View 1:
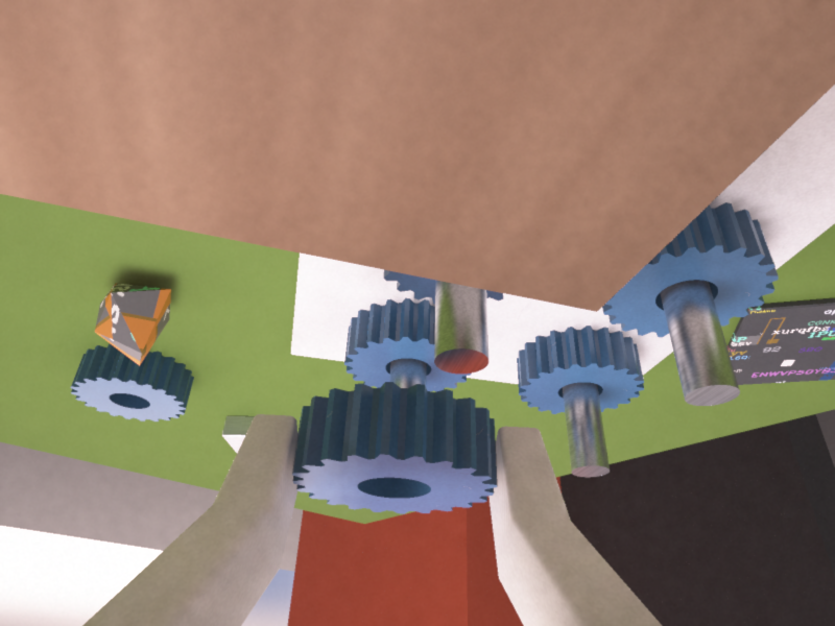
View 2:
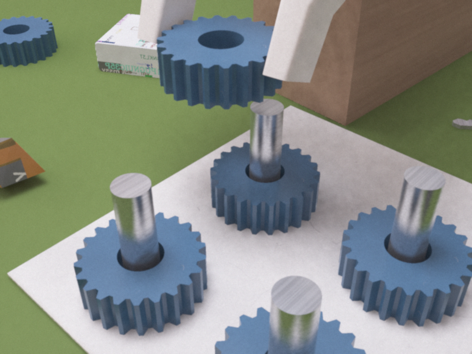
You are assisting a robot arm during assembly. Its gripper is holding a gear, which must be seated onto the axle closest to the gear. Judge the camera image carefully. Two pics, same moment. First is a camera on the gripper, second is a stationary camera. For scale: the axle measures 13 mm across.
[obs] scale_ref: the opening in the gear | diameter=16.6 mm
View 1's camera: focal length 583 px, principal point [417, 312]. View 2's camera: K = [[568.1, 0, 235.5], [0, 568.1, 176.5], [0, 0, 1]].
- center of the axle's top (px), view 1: [461, 361]
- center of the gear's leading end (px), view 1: [397, 423]
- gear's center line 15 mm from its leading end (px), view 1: [394, 486]
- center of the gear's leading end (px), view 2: [221, 78]
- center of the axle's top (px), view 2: [267, 107]
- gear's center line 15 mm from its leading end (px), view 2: [221, 40]
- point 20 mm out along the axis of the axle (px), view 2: [268, 59]
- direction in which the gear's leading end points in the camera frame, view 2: [0.00, 0.80, 0.60]
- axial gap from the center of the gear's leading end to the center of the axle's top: 12.5 mm
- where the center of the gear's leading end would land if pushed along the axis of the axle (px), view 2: [222, 107]
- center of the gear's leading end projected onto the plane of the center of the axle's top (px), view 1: [400, 376]
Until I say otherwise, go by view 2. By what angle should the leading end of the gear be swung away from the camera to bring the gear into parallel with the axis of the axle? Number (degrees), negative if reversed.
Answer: 0
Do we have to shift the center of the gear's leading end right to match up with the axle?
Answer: yes
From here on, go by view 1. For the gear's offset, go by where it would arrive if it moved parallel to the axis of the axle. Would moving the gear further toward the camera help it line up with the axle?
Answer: Yes
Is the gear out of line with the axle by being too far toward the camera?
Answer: No
